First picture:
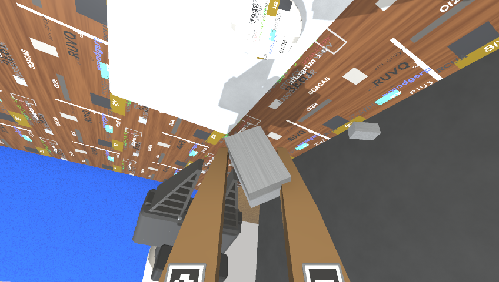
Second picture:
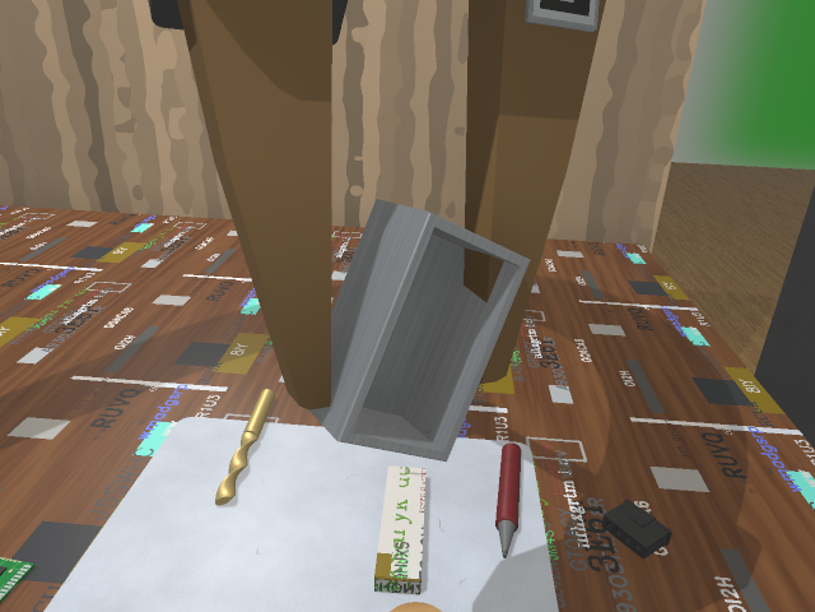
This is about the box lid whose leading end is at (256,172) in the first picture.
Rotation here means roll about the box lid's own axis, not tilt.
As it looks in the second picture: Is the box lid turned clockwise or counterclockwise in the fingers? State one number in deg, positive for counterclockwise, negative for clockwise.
-22

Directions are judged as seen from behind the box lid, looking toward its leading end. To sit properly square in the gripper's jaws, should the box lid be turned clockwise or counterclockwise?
clockwise
